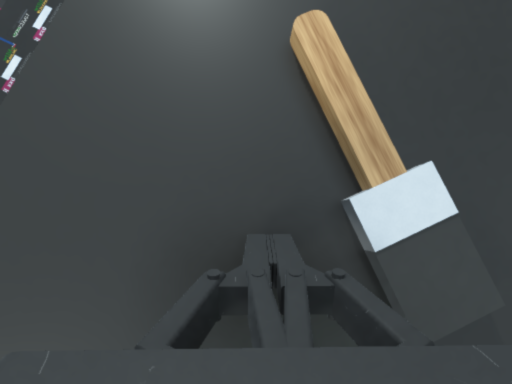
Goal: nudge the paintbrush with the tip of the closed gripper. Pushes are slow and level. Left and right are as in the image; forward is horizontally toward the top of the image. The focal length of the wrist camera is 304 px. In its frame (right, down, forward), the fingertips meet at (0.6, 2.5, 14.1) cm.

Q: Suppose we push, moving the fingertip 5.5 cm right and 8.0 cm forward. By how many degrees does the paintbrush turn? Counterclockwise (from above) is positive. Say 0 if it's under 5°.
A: -25
